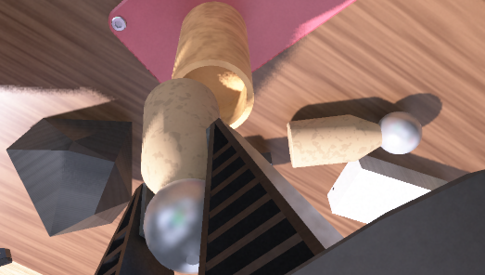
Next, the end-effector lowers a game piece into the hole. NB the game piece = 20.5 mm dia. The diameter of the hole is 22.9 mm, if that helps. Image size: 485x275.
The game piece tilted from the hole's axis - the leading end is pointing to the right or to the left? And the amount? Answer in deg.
left, 6.2°
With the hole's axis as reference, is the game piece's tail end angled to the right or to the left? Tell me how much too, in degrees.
right, 6.2°
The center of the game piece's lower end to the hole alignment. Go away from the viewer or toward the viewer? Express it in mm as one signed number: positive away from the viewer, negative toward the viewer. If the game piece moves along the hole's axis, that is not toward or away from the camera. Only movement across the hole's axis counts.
6.4
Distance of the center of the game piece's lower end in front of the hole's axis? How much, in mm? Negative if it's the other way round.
6.4
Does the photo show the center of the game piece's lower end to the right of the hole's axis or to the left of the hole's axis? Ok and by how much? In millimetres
left, 8.4 mm
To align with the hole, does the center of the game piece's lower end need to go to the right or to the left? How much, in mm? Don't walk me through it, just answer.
right, 8.4 mm
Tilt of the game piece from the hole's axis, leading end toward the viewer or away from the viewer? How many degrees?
away, 1.3°
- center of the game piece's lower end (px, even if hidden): (181, 111)
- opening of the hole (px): (211, 98)
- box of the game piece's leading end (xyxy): [145, 78, 216, 141]
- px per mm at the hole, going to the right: 3.2
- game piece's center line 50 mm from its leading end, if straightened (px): (162, 243)
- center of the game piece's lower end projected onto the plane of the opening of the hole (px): (185, 78)
